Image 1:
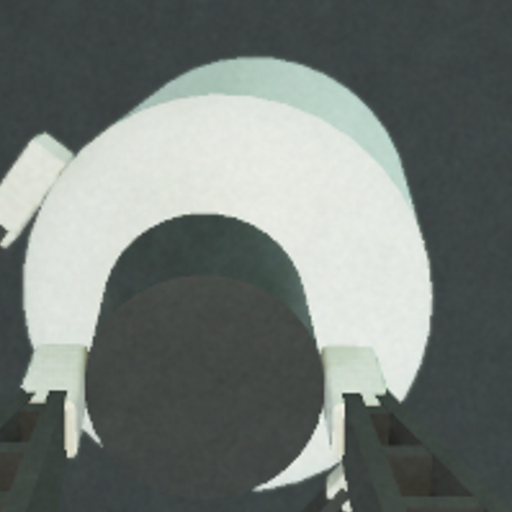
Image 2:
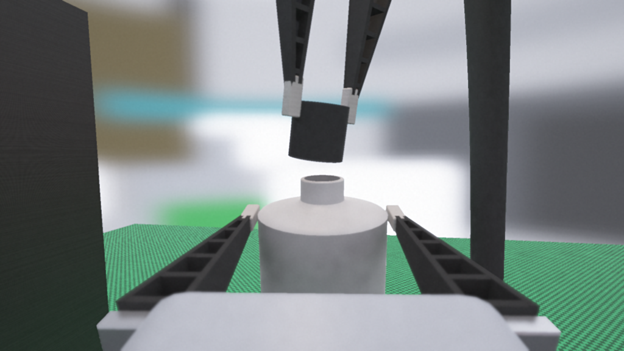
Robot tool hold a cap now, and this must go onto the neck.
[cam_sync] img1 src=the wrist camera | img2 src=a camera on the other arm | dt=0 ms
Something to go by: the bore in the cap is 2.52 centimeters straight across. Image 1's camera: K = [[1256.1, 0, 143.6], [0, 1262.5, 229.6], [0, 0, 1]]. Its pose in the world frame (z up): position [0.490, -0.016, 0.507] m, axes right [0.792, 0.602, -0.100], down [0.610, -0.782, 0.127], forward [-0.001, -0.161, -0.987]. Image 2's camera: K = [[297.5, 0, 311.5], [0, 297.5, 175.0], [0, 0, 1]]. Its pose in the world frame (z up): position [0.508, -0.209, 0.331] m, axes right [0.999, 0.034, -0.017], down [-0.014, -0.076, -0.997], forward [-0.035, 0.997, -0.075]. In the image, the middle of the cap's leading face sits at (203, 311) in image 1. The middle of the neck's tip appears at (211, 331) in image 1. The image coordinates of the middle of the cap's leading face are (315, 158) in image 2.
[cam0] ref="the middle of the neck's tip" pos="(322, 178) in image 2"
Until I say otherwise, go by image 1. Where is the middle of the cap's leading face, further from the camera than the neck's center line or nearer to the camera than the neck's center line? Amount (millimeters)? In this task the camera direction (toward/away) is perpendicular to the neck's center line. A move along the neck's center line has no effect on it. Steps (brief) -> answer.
Image 1: leading end at (203, 311), neck at (211, 331)
Image 2: leading end at (315, 158), neck at (322, 178)
Let g be the gap along the axis, d the offset away from image 1's camera, and s the offset to the right in image 1
s ≈ -2.1 mm
In image 1 it looks -2.4 mm out along the axis: 0.31 g + 0.95 d + 0.02 s = -2.4
In image 2 it looks 10.5 mm out along the axis: 0.98 g - 0.18 d + 0.06 s = 10.5
Solving: g = 9.8 mm, d = -5.7 mm
So: nearer, 5.7 mm
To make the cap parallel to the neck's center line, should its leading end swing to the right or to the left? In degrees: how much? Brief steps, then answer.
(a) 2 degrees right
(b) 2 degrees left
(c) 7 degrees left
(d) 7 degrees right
Leading end at (203, 311)
20 mm back along its center line: (203, 363)
If it were straight, that would be at (187, 353)
The difference has a component of 18.6 px to the right
At about 7.72 px/mm, that's 18.6 / 7.72 = 2.4 mm
Its rear end leans asin(2.4 / 20) = 7° that way, so its leading end points to the left
So: d
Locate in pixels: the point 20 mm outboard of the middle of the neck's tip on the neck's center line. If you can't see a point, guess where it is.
(197, 373)
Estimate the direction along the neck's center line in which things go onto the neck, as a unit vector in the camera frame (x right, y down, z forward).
[0.15, -0.21, 0.97]
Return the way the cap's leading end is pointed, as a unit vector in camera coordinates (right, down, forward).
[0.05, -0.28, 0.96]
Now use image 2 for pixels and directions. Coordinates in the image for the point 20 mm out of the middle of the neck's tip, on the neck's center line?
(322, 139)
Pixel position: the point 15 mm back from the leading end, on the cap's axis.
(318, 130)
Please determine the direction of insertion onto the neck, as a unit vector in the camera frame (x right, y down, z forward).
[0.01, 0.98, 0.18]
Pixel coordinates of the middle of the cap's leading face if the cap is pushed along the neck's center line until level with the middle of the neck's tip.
(315, 176)
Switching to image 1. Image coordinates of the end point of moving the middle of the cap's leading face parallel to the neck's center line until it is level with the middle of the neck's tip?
(210, 293)
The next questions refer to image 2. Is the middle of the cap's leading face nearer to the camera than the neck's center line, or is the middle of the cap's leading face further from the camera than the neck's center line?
further
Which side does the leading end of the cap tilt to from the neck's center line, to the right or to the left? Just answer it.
left
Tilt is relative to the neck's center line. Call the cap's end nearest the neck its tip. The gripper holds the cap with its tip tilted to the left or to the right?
The tip is tilted to the left.
